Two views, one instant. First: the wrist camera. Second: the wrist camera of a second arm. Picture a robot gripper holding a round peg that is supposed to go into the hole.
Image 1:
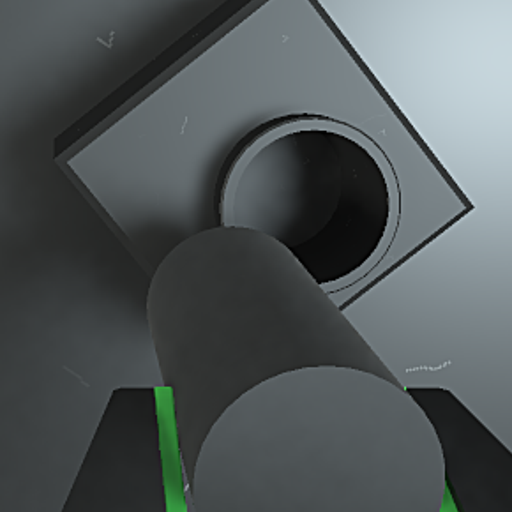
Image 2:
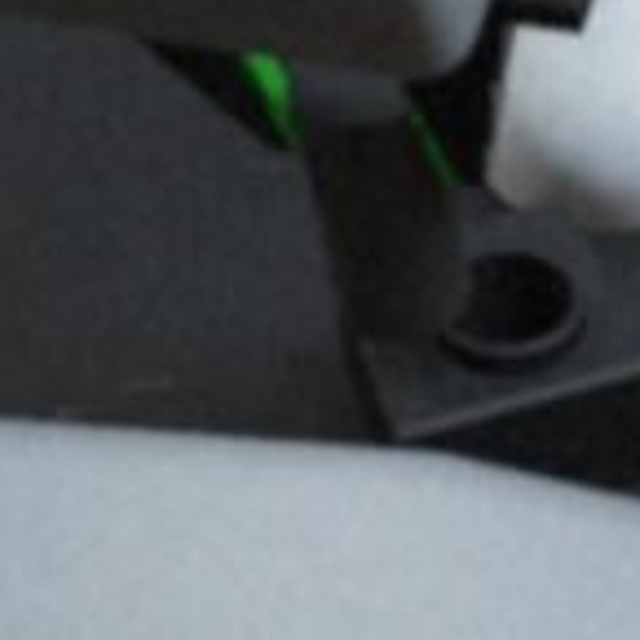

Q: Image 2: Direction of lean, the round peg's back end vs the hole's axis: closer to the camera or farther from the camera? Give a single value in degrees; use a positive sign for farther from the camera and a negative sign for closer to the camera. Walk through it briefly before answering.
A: Tip at [402, 291]
30 mm back along its center line: [380, 163]
If it were straight, that would be at [386, 156]
The difference has a component of 6.3 px closer to the camera
At about 3.87 px/mm, that's 6.3 / 3.87 = 1.6 mm
Its back end leans asin(1.6 / 30) = 3° that way, so its tip points farther from the camera
Final answer: -3

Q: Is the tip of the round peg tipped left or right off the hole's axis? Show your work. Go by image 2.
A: Tip at [402, 291]
30 mm back along its center line: [380, 163]
If it were straight, that would be at [386, 156]
The difference has a component of 6.0 px left
At about 6.19 px/mm, that's 6.0 / 6.19 = 1.0 mm
Its back end leans asin(1.0 / 30) = 2° that way, so its tip points right
Final answer: Right

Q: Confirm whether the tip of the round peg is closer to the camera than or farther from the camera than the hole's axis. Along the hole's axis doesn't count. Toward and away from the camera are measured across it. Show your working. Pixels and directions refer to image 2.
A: Image 2: tip at [402, 291], hole at [507, 297]
Image 1: tip at [228, 305], hole at [311, 208]
Let g be the gap along the axis, d the offset away from image 2's camera, and s the offset to the right in image 2
s ≈ -18.4 mm
In image 2 it looks 2.2 mm out along the axis: 0.73 g + 0.69 d + 0.03 s = 2.2
In image 1 it looks -1.6 mm out along the axis: 0.32 g - 0.82 d + 0.48 s = -1.6
Solving: g = 8.8 mm, d = -5.4 mm
Final answer: Closer

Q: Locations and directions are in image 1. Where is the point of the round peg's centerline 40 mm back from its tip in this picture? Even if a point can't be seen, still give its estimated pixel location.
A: [296, 440]

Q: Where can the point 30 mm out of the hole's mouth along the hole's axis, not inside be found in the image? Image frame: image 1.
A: [377, 253]

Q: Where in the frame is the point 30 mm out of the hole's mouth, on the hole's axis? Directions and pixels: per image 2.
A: [498, 167]

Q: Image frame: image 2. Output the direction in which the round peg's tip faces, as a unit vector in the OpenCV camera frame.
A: [0.07, 0.72, 0.69]

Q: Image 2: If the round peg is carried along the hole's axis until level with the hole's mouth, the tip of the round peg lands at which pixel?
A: [407, 328]

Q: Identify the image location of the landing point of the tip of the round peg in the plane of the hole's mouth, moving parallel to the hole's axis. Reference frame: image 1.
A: [218, 289]

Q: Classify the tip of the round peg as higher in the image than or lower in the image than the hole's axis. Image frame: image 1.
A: Lower
